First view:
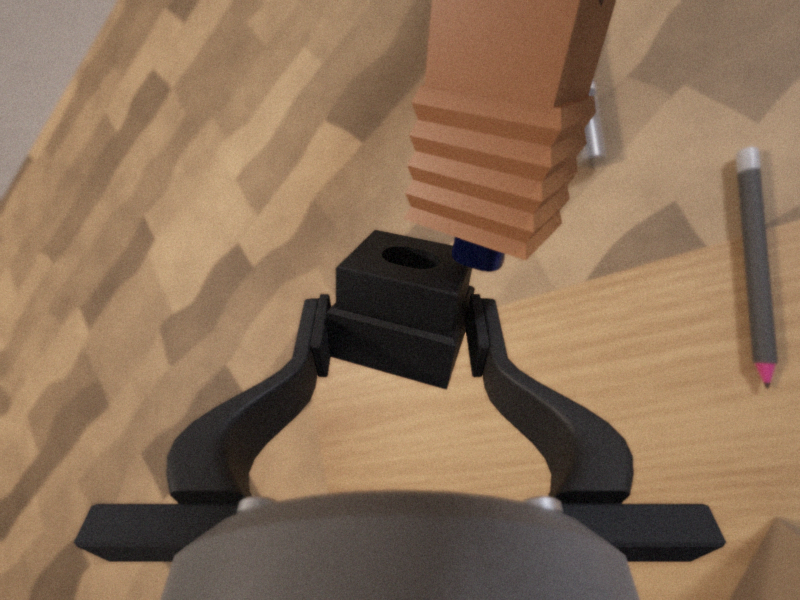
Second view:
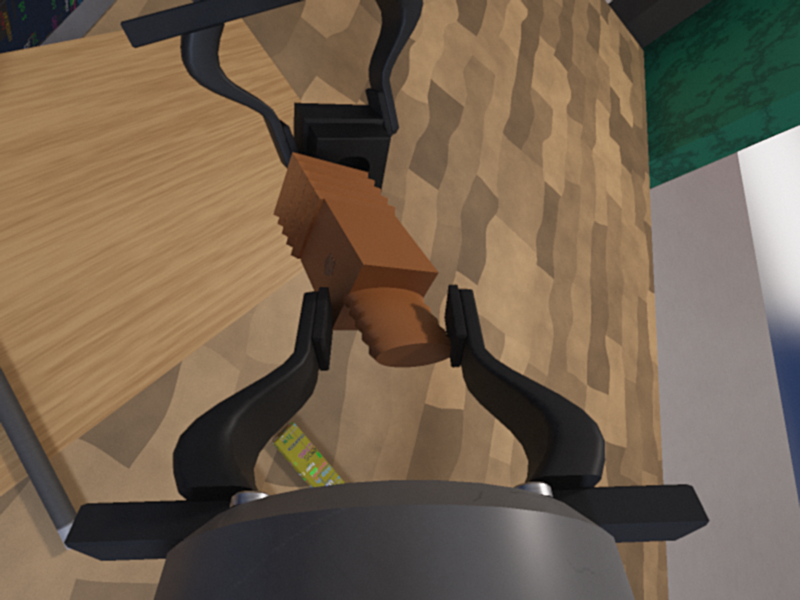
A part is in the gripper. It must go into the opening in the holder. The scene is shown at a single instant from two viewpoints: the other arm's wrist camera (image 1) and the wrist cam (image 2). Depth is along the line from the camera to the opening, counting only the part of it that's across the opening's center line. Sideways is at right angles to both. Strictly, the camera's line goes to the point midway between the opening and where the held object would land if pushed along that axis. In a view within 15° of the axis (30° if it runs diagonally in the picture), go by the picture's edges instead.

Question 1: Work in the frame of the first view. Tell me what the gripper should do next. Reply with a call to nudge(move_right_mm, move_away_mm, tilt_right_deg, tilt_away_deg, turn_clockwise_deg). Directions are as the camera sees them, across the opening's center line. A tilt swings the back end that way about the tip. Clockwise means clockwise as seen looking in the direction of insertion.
nudge(-14.1, 0.1, 1, 2, -17)

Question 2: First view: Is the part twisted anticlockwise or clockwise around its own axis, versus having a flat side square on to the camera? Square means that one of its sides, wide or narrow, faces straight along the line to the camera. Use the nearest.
clockwise

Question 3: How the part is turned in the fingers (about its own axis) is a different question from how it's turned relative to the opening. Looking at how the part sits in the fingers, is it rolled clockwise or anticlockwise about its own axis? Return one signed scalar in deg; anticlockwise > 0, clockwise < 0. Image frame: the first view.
-27.5
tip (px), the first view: (476, 260)
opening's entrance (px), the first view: (410, 257)
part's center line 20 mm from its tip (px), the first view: (494, 165)
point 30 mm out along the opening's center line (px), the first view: (426, 107)
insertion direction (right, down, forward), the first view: [-0.08, 0.84, 0.53]
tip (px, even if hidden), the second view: (313, 179)
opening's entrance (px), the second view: (352, 169)
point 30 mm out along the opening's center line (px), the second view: (386, 221)
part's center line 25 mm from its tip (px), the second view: (338, 221)
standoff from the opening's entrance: 1.5 mm
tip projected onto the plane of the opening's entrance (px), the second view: (311, 176)
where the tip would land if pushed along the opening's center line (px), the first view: (475, 266)

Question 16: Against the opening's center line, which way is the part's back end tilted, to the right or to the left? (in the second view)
right

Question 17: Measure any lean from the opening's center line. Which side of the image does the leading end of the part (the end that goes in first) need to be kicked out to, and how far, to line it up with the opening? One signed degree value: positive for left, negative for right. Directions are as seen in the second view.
-1.6°

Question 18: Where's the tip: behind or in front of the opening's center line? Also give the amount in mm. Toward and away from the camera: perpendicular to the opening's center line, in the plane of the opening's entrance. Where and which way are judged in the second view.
5.7 mm in front
